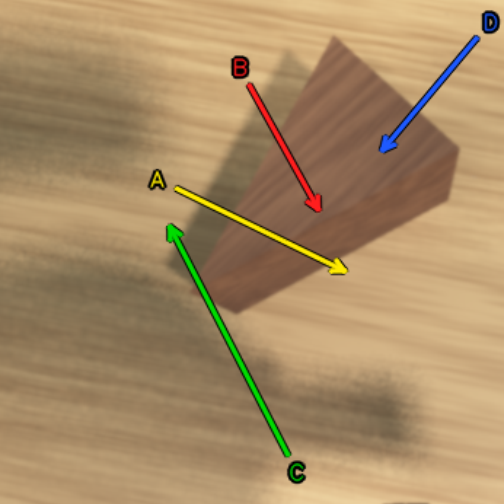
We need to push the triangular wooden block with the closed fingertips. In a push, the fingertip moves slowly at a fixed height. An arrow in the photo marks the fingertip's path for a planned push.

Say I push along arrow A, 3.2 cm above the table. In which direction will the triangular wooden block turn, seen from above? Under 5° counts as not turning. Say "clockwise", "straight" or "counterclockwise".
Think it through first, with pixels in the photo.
The push goes from (176, 188) to (344, 270).
In the photo, it goes mostly right.
The center of mass is at (338, 183). Projected to the push's height, it's at (334, 171).
The push's line passes below the center of mass.
Pushing right, below the center of mass, turns it counterclockwise.
Answer: counterclockwise
